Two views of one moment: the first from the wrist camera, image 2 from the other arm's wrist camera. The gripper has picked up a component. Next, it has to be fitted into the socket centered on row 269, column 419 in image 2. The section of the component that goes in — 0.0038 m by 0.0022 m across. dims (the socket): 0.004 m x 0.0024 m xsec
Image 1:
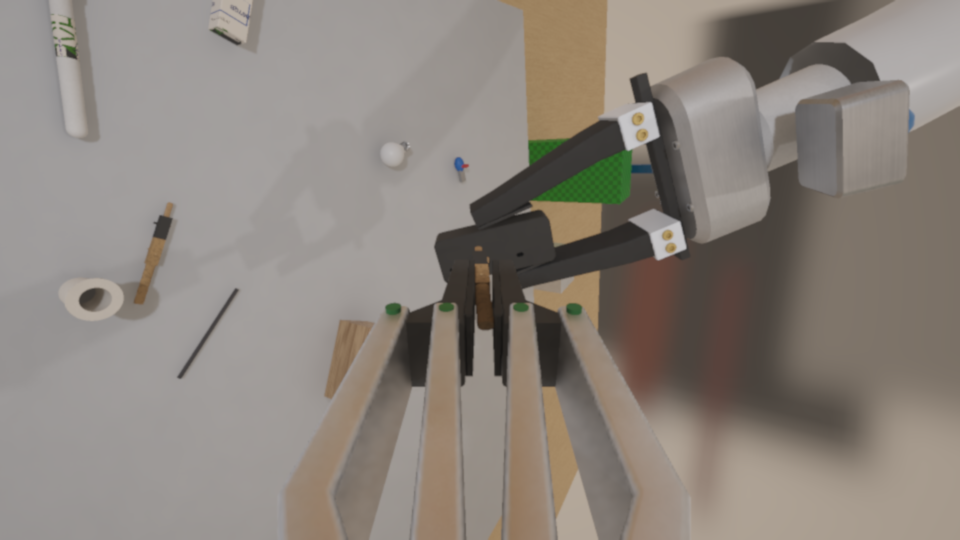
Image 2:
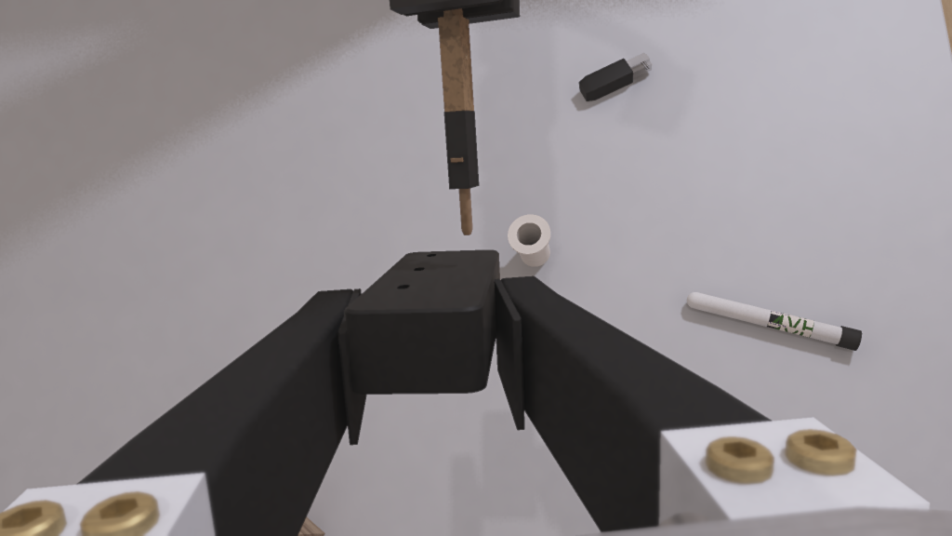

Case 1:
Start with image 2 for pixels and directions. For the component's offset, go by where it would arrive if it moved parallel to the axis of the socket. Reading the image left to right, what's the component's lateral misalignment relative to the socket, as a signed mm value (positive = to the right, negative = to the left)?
+12 mm

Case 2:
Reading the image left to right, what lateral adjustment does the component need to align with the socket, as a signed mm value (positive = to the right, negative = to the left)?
-12 mm
